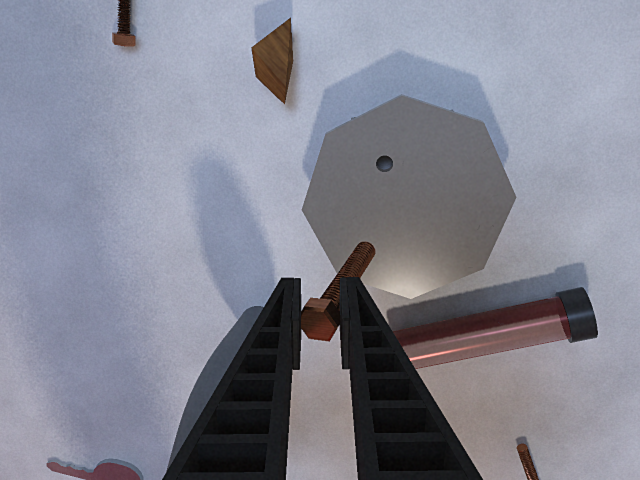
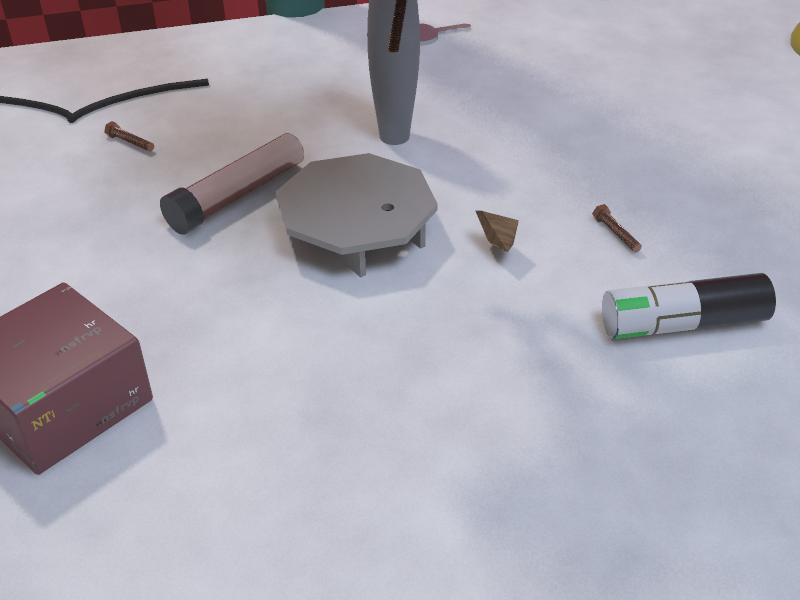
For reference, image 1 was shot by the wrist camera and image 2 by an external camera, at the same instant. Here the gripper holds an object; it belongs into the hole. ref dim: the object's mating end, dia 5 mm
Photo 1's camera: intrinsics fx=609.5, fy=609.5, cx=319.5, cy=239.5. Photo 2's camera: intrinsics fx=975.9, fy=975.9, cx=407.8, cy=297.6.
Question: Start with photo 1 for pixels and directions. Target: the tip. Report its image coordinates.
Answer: [366, 249]
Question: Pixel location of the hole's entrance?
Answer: [384, 163]
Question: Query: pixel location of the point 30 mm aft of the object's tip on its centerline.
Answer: [321, 317]
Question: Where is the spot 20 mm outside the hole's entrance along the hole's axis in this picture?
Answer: [384, 179]
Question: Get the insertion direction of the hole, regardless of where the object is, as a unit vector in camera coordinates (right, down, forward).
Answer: [0.10, -0.37, 0.92]
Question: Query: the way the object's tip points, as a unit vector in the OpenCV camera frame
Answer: [0.36, -0.44, 0.82]
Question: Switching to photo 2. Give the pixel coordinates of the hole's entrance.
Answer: [387, 207]
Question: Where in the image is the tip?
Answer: [392, 51]
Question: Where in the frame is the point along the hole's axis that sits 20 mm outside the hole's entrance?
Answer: [387, 171]
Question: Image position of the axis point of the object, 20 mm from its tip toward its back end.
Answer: [401, 3]
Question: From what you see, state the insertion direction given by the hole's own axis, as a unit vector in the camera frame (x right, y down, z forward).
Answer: [0.00, 0.75, 0.66]
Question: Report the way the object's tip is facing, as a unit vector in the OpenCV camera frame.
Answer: [-0.18, 0.87, 0.45]
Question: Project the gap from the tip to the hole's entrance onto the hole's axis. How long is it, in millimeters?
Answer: 77 mm
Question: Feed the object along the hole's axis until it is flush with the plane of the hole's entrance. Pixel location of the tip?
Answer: [394, 202]
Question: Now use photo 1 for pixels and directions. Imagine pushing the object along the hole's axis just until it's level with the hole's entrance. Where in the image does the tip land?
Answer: [371, 167]
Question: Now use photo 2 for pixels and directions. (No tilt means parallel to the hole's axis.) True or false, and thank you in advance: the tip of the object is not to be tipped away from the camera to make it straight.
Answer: False
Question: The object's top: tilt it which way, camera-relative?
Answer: Toward the camera.
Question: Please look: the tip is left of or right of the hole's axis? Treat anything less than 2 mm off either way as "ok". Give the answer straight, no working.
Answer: right
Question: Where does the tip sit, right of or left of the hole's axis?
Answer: right
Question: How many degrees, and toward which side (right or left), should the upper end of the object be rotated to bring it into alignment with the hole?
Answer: 10° to the left
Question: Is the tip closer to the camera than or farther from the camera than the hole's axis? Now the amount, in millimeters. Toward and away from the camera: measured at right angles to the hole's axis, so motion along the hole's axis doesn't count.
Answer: farther, 3 mm
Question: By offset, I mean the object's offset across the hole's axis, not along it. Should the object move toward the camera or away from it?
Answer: toward
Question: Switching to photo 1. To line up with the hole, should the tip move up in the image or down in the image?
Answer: up
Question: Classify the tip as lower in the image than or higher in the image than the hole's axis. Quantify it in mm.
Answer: lower, 1 mm
